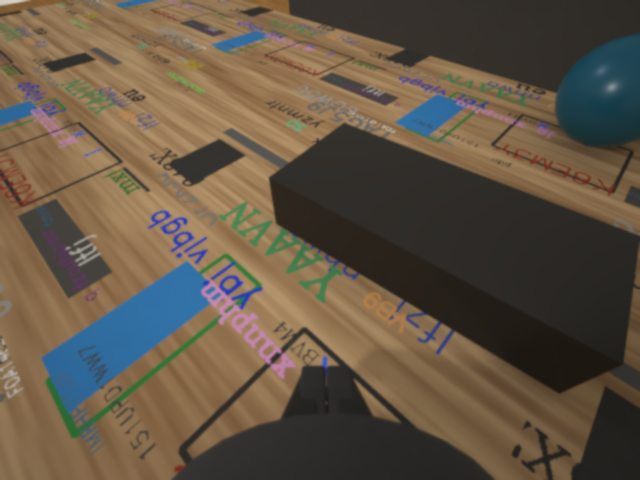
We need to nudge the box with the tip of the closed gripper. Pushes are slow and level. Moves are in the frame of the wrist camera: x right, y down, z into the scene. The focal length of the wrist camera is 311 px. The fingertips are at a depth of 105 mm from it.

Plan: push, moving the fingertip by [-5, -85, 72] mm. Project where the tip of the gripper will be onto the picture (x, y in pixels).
[313, 171]

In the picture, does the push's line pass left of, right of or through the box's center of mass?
Left of it

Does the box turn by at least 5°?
Yes.

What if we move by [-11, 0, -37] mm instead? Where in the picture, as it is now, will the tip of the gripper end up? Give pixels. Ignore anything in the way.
[280, 451]

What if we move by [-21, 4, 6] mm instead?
[268, 380]

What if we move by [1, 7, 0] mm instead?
[329, 397]

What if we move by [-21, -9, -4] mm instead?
[262, 353]
